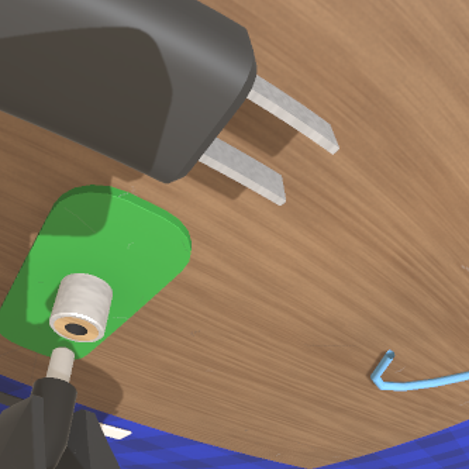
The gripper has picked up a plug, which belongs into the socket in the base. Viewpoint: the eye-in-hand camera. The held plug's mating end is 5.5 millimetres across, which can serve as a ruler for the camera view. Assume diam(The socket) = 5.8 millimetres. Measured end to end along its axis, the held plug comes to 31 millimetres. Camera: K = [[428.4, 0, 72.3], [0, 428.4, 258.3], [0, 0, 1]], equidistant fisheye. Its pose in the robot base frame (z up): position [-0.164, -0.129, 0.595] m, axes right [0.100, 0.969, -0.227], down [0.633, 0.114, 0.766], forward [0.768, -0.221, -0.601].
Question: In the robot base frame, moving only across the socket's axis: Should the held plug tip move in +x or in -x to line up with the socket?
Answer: -x
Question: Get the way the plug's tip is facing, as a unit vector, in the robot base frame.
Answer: [0.17, -0.07, -0.98]
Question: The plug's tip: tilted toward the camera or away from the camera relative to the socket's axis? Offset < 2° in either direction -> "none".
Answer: Away
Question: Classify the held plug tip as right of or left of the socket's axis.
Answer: Left
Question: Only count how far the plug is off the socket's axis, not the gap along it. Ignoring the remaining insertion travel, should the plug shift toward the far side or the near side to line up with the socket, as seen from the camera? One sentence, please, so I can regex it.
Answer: It should shift toward the near side.
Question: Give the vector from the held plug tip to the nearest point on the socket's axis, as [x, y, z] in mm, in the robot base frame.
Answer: [-2.8, 2.1, 0.0]
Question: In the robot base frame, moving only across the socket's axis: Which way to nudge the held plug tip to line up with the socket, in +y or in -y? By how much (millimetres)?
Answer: +y, 2 mm
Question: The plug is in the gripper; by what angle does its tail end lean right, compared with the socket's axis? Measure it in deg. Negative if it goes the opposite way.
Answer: +2
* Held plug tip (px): (64, 351)
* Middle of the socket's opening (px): (76, 329)
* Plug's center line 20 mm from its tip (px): (47, 423)
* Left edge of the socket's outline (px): (64, 326)
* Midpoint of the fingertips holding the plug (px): (48, 409)
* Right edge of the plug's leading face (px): (71, 353)
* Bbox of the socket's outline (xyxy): [64, 323, 87, 335]
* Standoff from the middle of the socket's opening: 5 mm
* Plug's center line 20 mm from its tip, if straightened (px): (43, 428)
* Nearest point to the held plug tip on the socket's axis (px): (71, 347)
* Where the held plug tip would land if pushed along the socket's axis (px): (69, 333)
